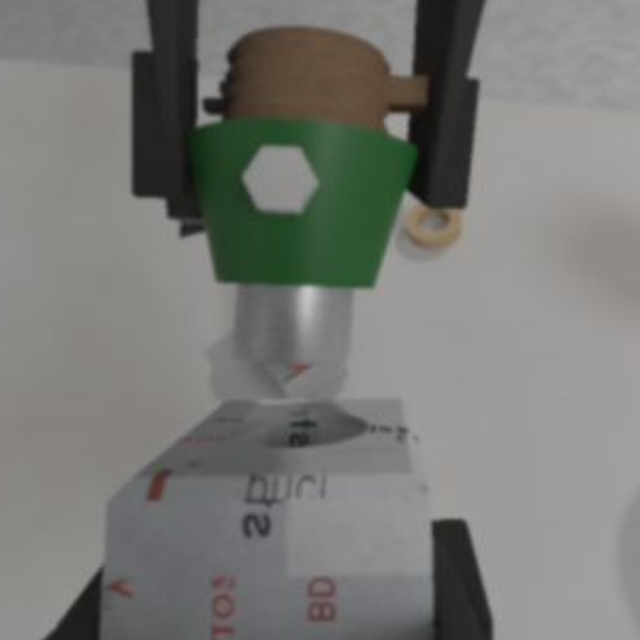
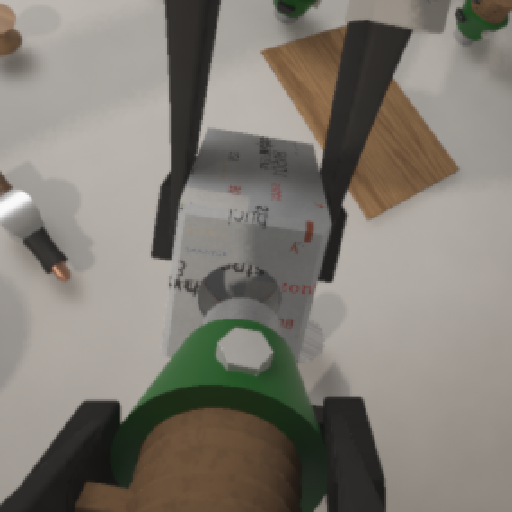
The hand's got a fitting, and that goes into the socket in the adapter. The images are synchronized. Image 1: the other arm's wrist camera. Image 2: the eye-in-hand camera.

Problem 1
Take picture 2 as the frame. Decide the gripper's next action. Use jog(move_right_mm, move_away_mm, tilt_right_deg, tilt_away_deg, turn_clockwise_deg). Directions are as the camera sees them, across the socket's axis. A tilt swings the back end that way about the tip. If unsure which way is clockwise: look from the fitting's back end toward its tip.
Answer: jog(-1.4, 0.1, 3, -1, 0)
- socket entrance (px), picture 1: (300, 428)
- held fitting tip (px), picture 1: (291, 357)
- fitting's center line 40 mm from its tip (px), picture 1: (307, 105)
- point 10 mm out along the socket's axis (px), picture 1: (301, 359)
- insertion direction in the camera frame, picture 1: [0.01, 0.99, -0.14]
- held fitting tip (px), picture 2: (242, 328)
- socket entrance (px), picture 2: (239, 299)
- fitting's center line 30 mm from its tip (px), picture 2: (222, 454)
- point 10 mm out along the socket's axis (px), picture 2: (236, 327)
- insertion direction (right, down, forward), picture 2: [-0.03, -0.33, 0.95]
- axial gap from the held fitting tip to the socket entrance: 10.4 mm
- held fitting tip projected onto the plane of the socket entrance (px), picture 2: (245, 299)
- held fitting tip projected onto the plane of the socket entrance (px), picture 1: (291, 428)
